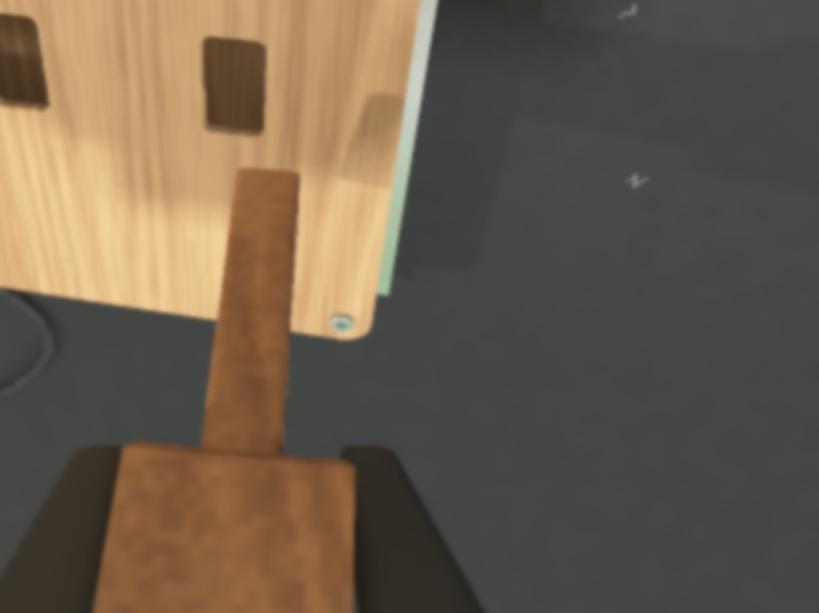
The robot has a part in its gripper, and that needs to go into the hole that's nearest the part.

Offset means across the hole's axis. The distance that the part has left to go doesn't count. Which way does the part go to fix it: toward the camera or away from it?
Toward the camera, 7.3 mm.
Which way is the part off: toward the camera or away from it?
Away from the camera, 7.3 mm.
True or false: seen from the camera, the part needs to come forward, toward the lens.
True
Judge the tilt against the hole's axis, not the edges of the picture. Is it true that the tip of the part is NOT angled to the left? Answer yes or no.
no
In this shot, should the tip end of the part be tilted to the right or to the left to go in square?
It should be tilted to the right.
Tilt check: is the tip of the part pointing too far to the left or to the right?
left
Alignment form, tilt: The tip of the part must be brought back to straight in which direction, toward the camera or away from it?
The tip must be brought back 10° away from the camera.
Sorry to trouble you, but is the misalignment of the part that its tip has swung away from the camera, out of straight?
No
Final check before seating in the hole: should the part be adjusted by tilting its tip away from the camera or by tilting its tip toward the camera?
It should be adjusted by tilting its tip 10° away from the camera.
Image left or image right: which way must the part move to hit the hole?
Image left
